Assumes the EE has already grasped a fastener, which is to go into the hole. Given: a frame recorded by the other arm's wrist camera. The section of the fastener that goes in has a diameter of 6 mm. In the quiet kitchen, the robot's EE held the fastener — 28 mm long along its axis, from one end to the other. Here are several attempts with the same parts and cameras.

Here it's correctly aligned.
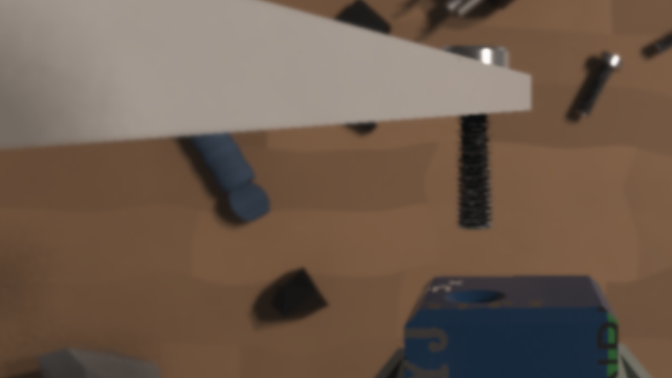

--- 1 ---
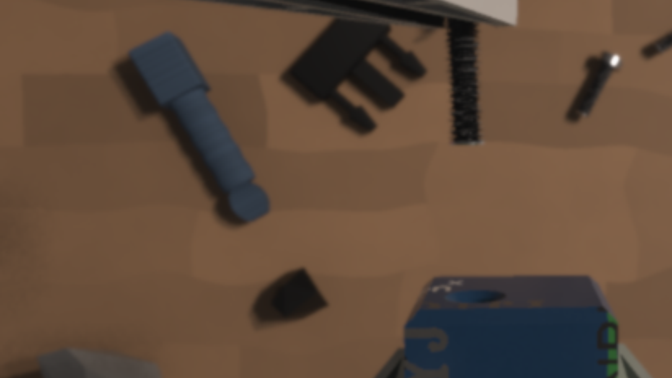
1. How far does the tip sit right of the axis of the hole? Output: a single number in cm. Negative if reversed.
-0.12

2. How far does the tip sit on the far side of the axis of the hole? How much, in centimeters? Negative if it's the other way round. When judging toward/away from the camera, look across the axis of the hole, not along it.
+0.32

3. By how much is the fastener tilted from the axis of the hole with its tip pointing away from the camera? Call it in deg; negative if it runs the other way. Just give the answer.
+1

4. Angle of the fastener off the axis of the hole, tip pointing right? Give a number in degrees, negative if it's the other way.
+2
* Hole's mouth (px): (475, 296)
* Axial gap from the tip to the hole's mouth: 2.44 cm

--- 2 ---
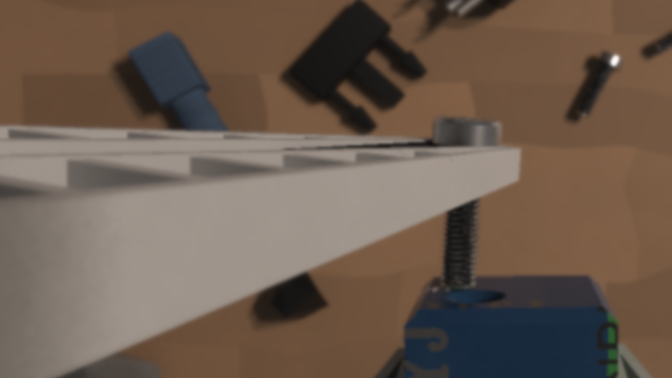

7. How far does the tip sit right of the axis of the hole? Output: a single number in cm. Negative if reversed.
-0.29

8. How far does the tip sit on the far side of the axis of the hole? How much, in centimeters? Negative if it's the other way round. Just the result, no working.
+0.76

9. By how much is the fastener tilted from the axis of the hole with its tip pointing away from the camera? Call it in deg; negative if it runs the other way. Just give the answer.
+3

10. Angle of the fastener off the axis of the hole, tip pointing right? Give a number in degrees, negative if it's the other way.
-4
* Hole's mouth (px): (475, 296)
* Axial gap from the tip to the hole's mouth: 0.04 cm

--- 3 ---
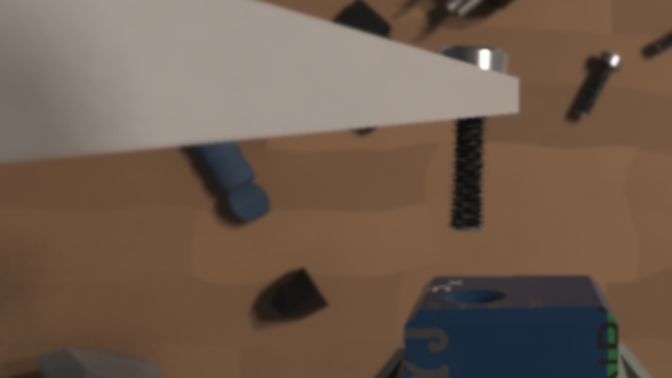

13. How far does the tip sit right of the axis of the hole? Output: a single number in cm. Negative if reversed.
-0.13

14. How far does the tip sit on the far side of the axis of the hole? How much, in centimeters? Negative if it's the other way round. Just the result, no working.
-0.06

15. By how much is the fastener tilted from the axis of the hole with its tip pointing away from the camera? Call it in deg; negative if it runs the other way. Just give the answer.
-2

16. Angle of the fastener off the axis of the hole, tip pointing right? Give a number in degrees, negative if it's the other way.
-2
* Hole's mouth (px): (475, 296)
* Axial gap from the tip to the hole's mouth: 1.11 cm

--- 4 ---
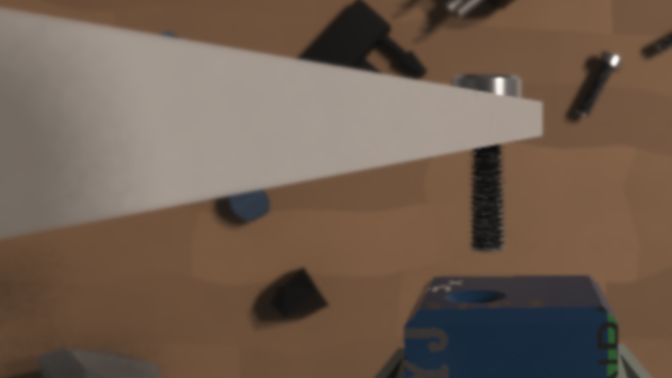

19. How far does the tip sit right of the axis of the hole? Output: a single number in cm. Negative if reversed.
+0.20

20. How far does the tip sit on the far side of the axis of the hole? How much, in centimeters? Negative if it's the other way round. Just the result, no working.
+0.32

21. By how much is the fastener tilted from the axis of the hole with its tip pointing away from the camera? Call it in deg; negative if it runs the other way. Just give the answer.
0

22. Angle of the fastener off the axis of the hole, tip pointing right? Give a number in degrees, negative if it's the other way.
0
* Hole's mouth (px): (475, 296)
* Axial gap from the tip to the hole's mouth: 0.72 cm
